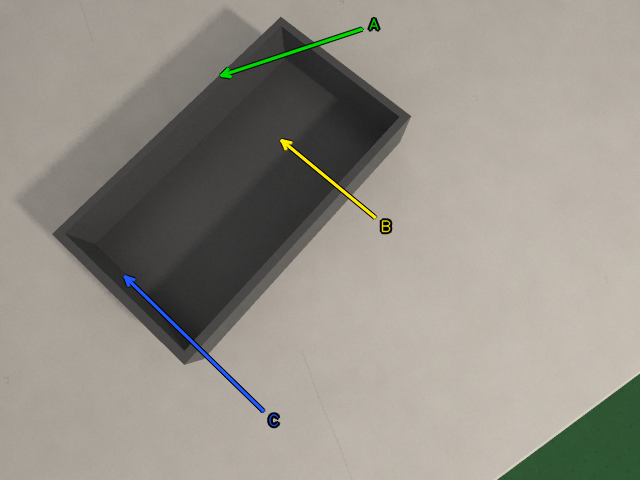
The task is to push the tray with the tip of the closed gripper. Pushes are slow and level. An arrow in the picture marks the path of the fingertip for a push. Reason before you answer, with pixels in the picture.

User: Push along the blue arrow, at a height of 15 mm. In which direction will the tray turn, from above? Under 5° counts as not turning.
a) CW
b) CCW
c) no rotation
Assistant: Center of mass: (245, 186)
Path: (263, 410) to (125, 277)
Looking along the push, its line passes 70 mm left of the center of mass.
Pushing on the left turns it clockwise.
Answer: a
